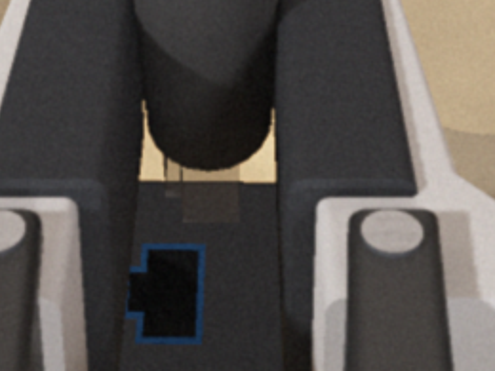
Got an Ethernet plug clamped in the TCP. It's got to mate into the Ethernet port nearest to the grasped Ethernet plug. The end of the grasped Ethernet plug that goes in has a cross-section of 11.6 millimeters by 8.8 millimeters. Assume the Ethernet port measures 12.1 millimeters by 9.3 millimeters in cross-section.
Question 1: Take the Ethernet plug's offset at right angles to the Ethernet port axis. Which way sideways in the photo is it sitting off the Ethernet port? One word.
right
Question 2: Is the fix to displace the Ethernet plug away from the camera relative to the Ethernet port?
No
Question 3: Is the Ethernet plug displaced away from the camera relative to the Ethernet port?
Yes
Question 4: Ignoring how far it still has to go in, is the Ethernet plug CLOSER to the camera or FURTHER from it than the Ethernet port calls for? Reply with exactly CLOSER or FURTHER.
FURTHER
